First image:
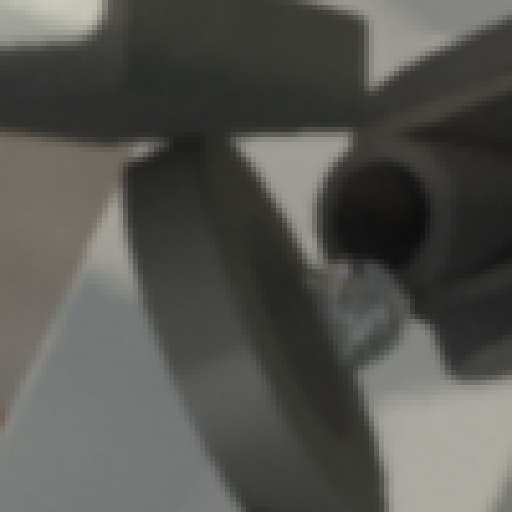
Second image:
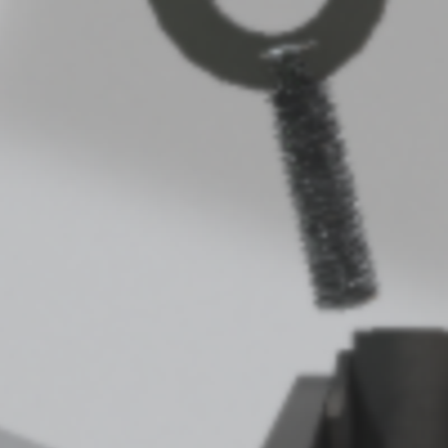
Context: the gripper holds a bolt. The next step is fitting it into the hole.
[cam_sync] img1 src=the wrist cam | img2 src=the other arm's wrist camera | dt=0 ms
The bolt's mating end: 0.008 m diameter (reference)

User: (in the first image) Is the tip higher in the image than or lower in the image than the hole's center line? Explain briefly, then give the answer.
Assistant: Tip at [357, 312], hole at [381, 217]
Gap along the axis ≈ 3.5 mm
Pushed straight in, it lands at [381, 312]
Its miss has a component of 95.3 px down in the image
Scale that way ≈ 12.9 px/mm
Offset = 95.3 / 12.9 = 7.4 mm
So: lower
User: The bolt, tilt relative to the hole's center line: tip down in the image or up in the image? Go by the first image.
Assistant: up
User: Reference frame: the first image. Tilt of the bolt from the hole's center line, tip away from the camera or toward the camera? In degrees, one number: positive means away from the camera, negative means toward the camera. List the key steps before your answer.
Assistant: If it were straight, the bolt would be seen about 32° from end-on
It's seen about 9° from end-on
Its back end leans 32 - 9 = 23° toward the camera, so its tip points away from the camera
So: 23
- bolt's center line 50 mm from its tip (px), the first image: [213, 360]
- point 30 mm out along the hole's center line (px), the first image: [142, 194]
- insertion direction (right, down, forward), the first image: [0.54, 0.00, 0.84]
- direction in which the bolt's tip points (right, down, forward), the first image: [0.16, -0.06, 0.98]
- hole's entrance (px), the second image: [407, 330]
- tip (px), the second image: [348, 301]
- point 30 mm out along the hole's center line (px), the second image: [407, 65]
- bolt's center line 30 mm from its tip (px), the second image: [285, 34]
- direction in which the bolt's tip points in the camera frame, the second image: [0.20, 0.92, 0.33]
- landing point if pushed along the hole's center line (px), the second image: [348, 331]
